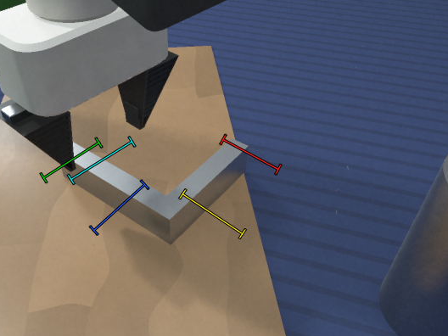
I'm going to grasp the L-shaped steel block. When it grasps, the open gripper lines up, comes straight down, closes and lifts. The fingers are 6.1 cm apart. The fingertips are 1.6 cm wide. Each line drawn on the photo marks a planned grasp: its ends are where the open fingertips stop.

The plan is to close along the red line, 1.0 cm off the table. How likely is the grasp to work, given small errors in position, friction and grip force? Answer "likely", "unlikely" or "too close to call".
unlikely
